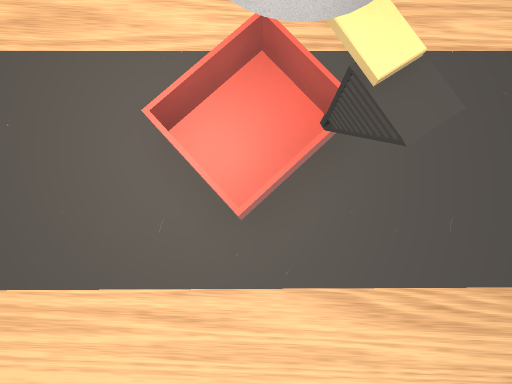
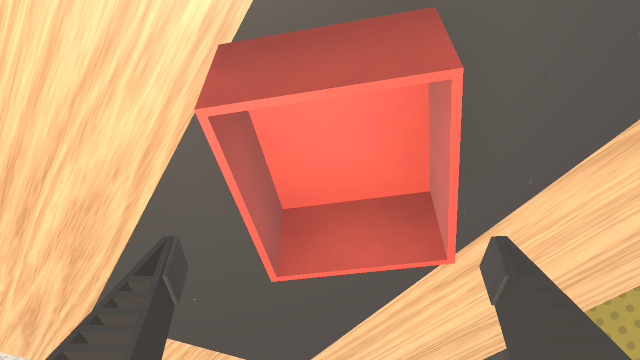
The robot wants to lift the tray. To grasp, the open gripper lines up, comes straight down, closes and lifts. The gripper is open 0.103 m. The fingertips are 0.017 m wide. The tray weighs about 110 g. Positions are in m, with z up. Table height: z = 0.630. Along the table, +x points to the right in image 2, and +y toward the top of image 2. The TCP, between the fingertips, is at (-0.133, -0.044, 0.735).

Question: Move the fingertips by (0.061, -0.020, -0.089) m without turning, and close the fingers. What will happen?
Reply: It's held firmly, and lifts cleanly.

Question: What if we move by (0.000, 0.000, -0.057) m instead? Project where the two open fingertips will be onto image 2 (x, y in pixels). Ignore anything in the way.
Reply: (214, 147) and (449, 146)

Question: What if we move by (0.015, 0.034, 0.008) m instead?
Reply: (206, 200) and (579, 200)

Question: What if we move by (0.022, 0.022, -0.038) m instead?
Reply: (254, 133) and (530, 132)

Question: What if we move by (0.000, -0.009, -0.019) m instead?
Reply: (200, 226) and (465, 226)

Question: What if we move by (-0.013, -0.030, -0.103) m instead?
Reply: (214, 137) and (398, 136)

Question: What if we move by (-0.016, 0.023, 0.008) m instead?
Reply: (108, 225) and (457, 225)

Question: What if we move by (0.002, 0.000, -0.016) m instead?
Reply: (200, 216) and (479, 216)
